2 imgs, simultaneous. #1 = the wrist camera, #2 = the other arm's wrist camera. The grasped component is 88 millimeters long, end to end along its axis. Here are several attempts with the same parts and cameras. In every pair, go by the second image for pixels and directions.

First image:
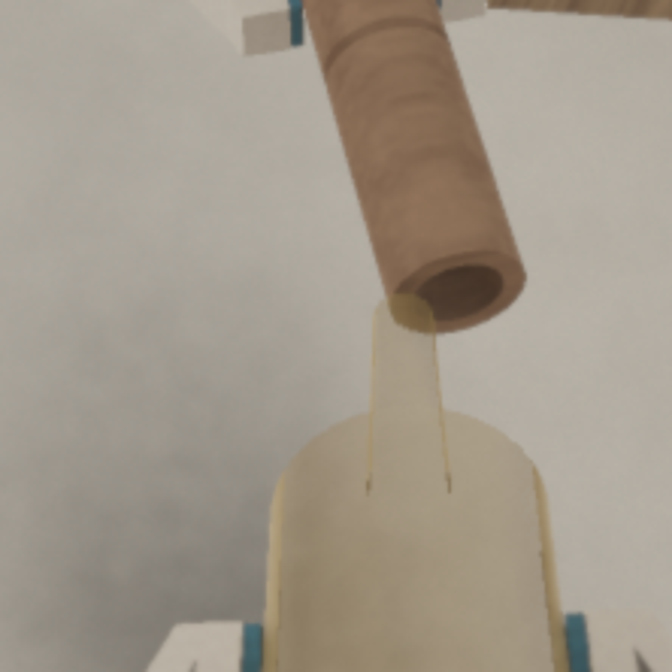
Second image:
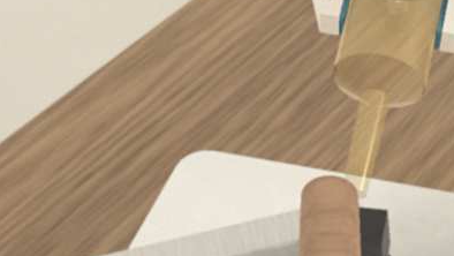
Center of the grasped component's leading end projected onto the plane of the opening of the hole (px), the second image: (354, 197)

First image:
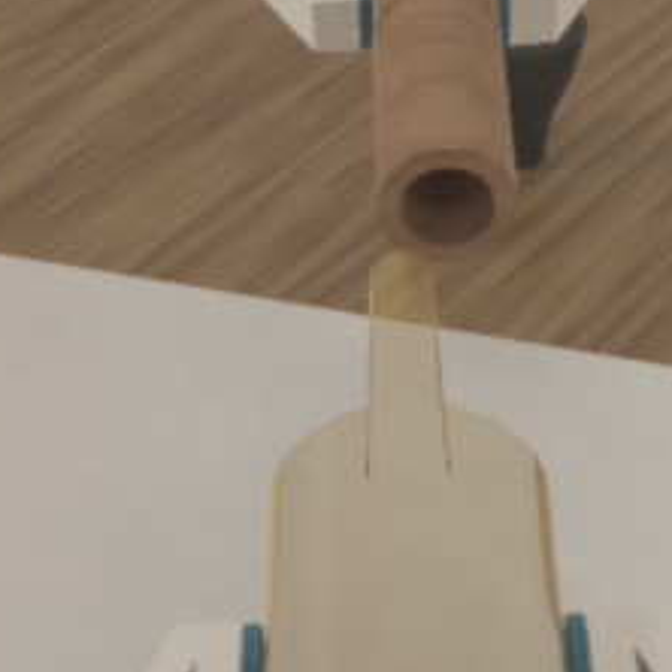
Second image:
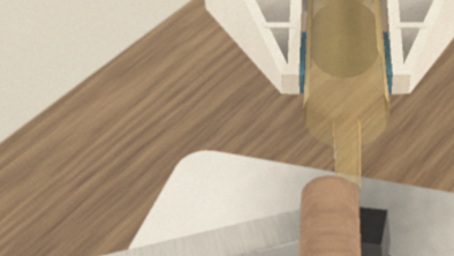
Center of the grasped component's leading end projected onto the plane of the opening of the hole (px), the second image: (348, 207)

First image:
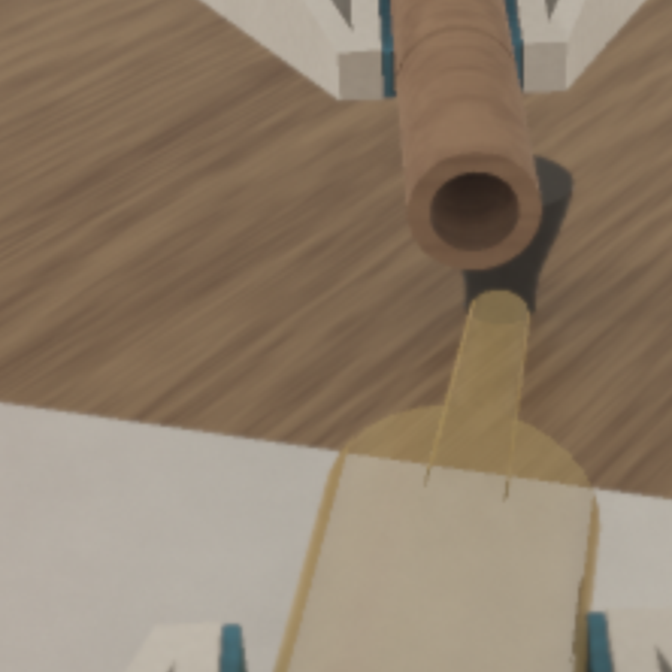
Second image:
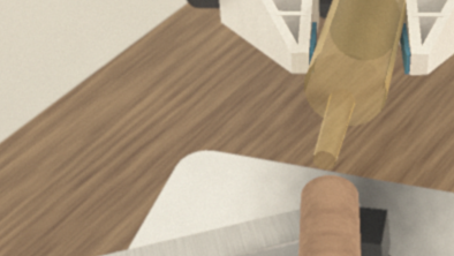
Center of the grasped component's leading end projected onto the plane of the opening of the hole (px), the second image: (324, 204)

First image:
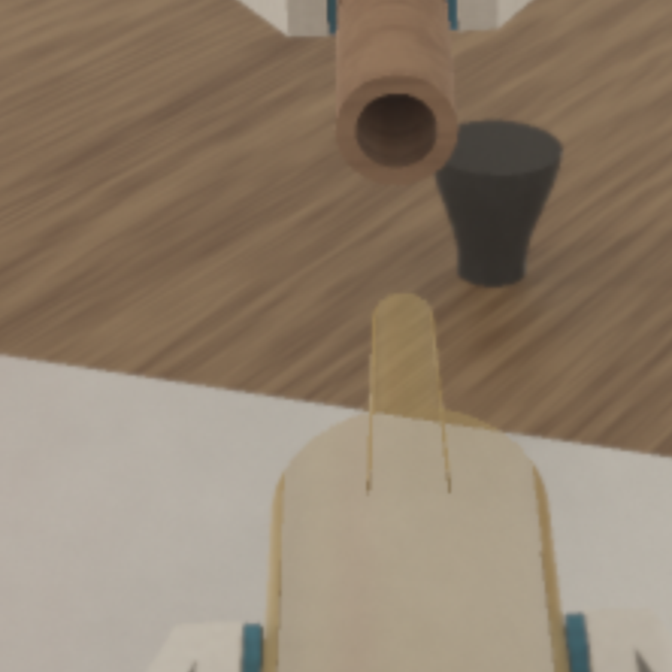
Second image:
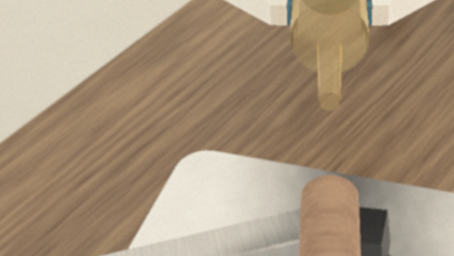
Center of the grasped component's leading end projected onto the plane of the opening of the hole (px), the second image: (329, 197)
